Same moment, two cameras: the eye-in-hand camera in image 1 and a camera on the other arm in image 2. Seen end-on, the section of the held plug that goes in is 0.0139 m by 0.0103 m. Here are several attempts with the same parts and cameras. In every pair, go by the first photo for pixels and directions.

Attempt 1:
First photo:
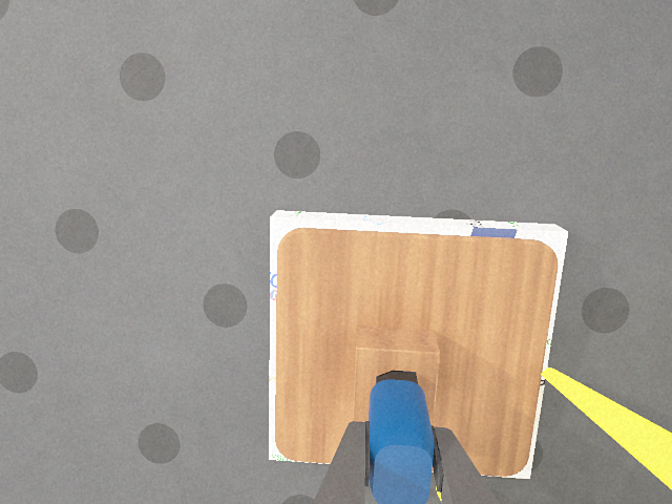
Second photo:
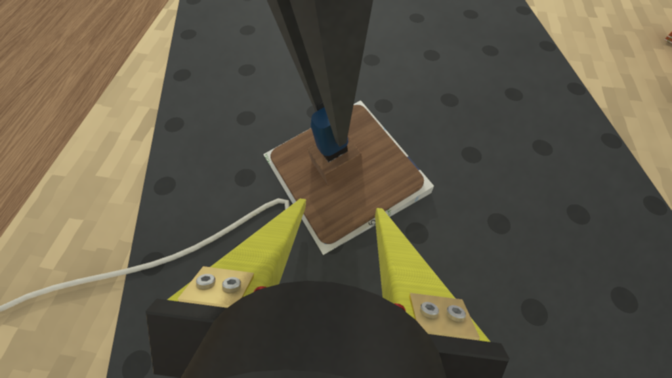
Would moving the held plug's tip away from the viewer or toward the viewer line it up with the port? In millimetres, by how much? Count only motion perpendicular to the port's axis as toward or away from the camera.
0.0 mm

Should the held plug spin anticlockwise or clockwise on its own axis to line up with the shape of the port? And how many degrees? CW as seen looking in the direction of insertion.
0°

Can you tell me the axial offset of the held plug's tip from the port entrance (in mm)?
0.1

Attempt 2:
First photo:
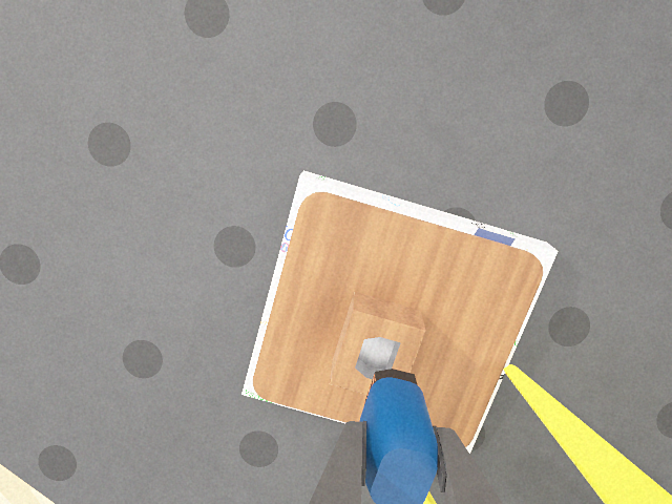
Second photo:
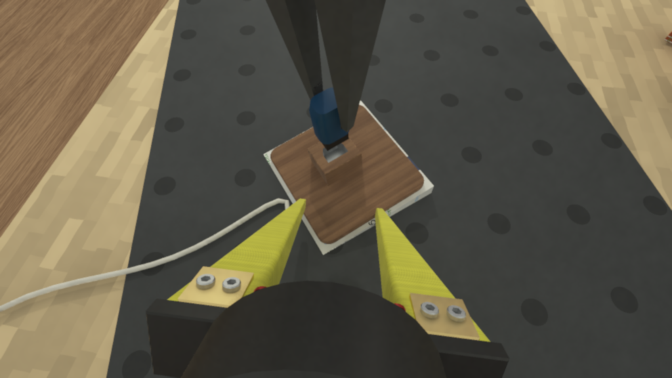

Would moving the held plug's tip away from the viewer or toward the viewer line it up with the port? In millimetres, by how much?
0.9 mm toward

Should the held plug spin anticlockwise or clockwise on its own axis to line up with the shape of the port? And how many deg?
0°

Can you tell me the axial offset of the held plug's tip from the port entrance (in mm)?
16.6

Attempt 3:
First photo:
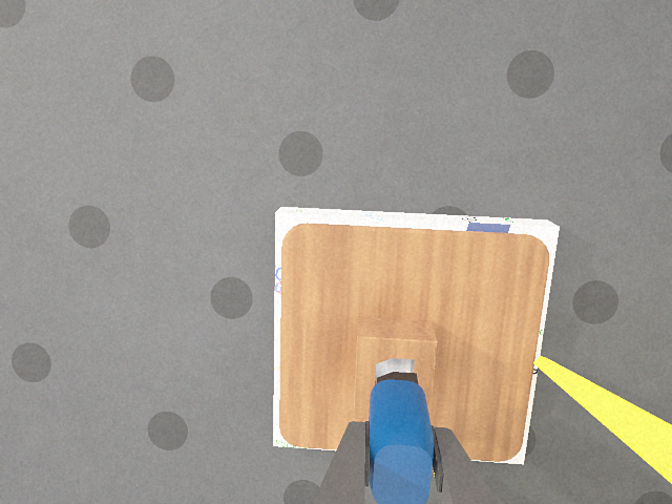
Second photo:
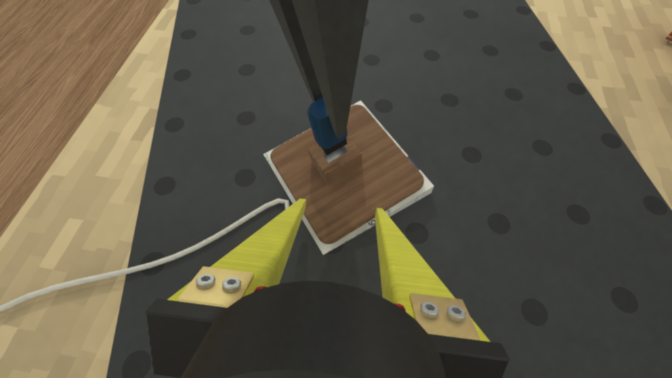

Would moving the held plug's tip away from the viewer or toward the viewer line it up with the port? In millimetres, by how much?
0.1 mm away

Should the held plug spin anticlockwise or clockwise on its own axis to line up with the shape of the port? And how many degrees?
0°

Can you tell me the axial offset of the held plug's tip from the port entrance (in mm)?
7.6

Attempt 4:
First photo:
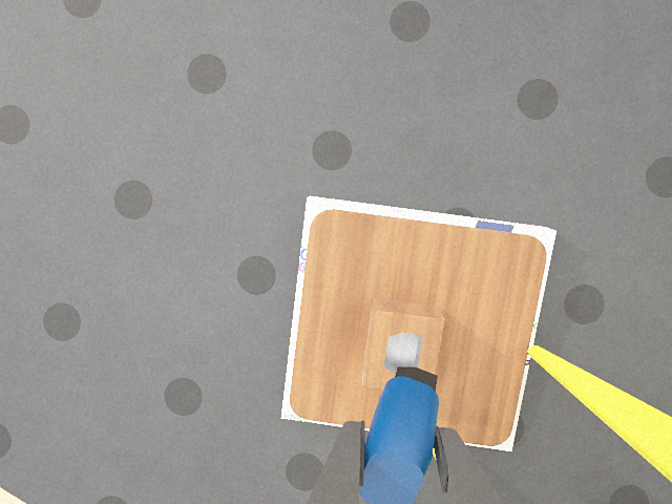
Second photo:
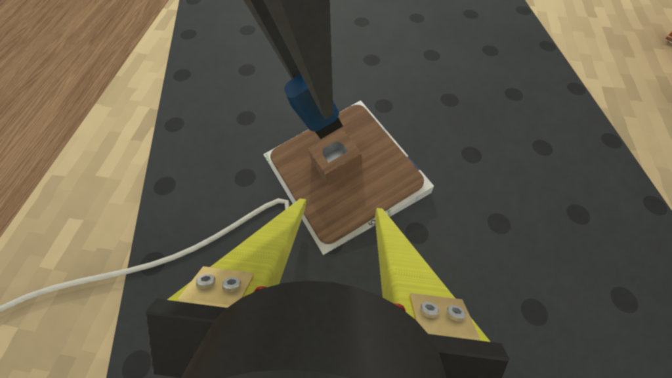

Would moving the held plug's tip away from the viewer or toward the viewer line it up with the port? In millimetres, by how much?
0.0 mm

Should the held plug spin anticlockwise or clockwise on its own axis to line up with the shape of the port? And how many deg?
10° anticlockwise

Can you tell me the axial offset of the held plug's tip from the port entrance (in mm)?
24.7
